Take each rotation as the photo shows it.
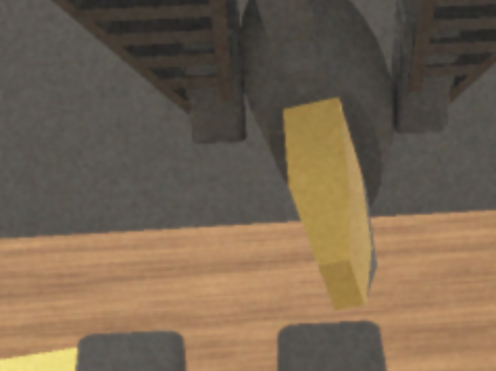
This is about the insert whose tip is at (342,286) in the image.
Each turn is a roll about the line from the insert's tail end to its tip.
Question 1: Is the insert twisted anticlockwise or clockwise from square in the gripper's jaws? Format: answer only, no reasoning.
anticlockwise
